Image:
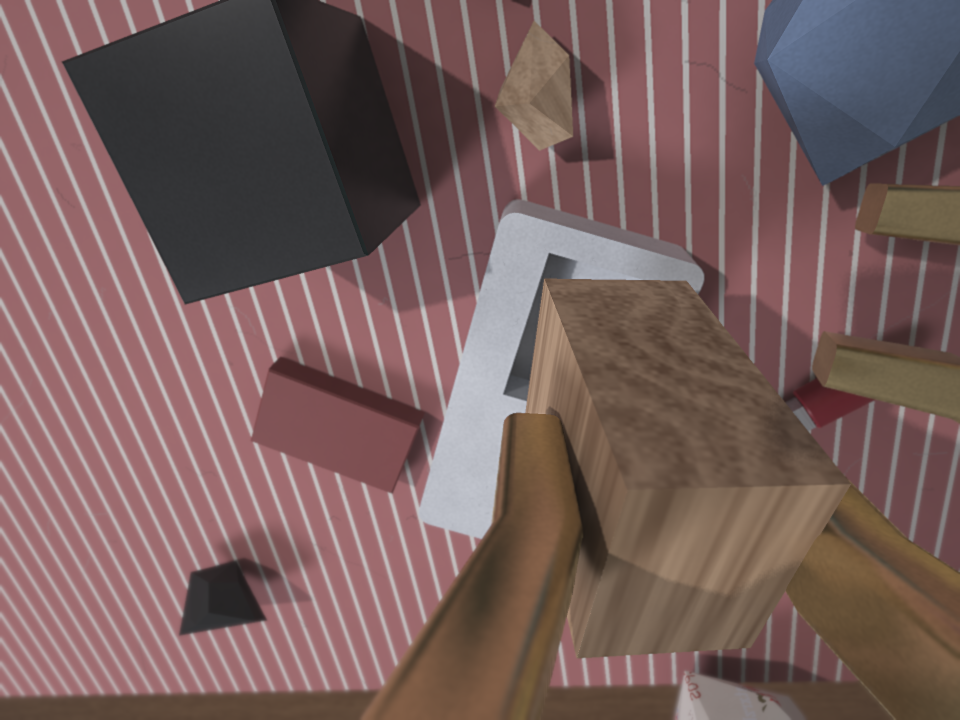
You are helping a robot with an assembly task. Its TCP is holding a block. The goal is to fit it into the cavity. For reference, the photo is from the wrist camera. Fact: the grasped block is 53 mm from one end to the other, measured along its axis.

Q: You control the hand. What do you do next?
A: Tilt the block's rear end 8° to the left and 13° nearer to the camera, pivoting on its leading end. Roll it 11° clockwise, as seen from its rear end. Shift the block 2.8 mm to the left and 8.5 mm further from the camera. Then guide it straight in.
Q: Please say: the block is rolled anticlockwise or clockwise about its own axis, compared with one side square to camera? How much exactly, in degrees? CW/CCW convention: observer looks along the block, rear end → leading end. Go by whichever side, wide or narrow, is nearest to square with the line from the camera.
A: clockwise, 29°
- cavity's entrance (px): [583, 344]
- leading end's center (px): [598, 358]
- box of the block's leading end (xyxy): [523, 278, 686, 426]
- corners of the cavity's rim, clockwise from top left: [548, 252], [674, 289], [615, 426], [502, 394]
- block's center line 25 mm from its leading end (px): [635, 441]
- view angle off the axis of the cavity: 24°
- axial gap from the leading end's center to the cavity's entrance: 27.9 mm
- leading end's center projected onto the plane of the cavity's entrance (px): [589, 312]
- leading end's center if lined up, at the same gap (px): [591, 396]
